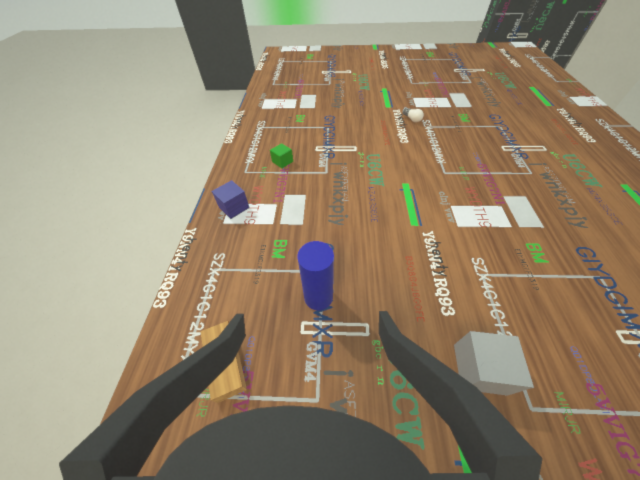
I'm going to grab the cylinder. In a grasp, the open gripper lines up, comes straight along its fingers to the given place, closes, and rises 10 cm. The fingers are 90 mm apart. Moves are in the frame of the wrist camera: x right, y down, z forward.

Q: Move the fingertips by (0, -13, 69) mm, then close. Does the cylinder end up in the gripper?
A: No.

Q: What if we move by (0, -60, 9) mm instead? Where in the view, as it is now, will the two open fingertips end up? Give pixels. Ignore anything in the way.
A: (248, 236) and (376, 232)

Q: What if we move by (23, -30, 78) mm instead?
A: (290, 268) and (385, 266)
